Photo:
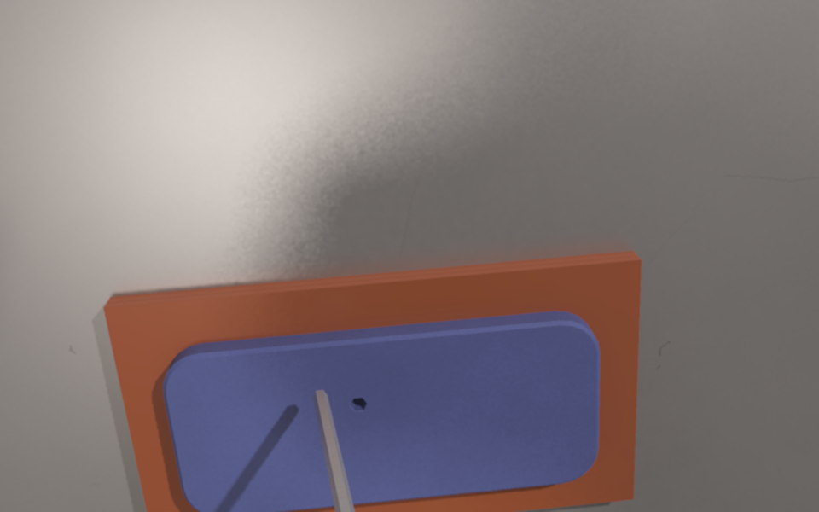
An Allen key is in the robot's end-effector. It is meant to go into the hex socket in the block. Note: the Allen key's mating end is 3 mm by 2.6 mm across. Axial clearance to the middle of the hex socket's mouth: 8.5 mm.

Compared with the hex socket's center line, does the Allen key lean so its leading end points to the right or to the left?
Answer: left
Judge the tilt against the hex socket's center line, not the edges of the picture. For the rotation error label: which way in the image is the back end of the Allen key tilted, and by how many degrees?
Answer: Right, 7°
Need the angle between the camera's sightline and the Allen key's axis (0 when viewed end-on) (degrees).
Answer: 29
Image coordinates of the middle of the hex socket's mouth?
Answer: (358, 404)
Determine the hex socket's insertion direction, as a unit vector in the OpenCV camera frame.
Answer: [-0.07, -0.35, 0.93]
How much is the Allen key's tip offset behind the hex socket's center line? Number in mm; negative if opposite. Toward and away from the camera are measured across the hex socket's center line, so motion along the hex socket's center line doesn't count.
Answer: -7.3
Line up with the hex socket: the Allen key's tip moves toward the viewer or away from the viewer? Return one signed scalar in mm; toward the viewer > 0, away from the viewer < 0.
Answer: -7.3
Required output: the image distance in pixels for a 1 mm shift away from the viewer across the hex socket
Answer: 4.0
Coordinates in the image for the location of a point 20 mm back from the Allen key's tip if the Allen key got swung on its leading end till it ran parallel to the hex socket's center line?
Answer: (316, 450)
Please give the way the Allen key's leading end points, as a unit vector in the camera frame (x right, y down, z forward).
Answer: [-0.20, -0.32, 0.93]
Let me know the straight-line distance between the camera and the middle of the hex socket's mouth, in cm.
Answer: 19.0 cm
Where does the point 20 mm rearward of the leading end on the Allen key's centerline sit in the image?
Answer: (331, 446)
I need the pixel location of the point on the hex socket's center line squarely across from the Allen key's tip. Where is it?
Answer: (359, 425)
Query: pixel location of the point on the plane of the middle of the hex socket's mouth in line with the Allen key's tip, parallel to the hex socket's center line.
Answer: (320, 375)
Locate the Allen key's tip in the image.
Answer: (319, 395)
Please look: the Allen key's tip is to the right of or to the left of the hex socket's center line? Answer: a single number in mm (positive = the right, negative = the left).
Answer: -8.2
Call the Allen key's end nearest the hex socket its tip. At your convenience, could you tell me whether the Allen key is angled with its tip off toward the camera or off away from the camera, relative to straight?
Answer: Away
